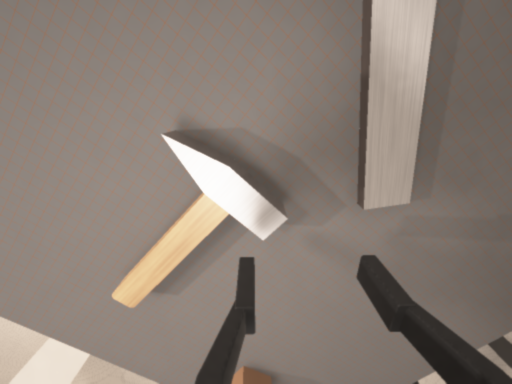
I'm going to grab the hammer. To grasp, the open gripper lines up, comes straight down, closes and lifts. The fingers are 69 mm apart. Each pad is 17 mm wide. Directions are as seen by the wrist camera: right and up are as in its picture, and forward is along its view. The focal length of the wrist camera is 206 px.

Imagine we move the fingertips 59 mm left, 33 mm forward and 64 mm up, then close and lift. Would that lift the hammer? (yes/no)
yes
